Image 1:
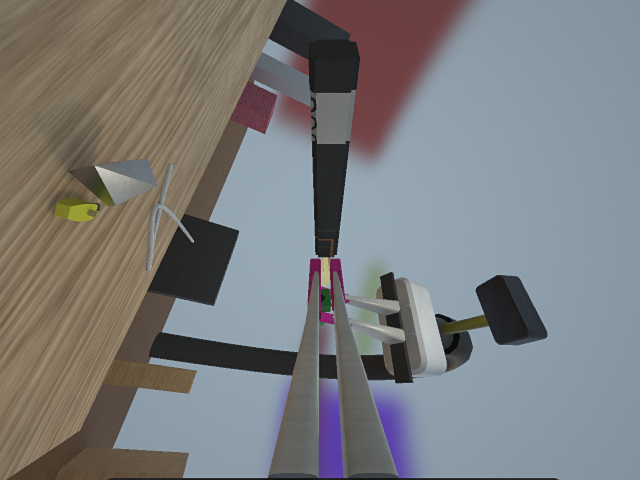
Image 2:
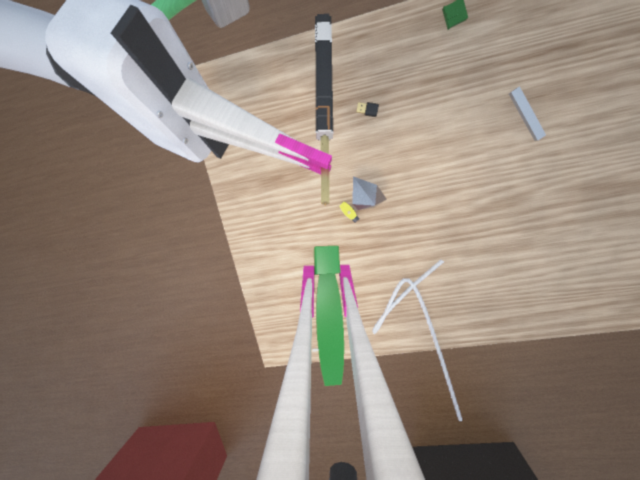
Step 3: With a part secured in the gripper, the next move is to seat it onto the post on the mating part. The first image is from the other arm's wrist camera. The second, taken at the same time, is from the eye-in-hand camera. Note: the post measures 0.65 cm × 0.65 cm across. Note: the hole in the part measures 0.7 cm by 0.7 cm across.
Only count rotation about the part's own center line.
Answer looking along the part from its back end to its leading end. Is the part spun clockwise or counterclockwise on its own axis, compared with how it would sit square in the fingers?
clockwise
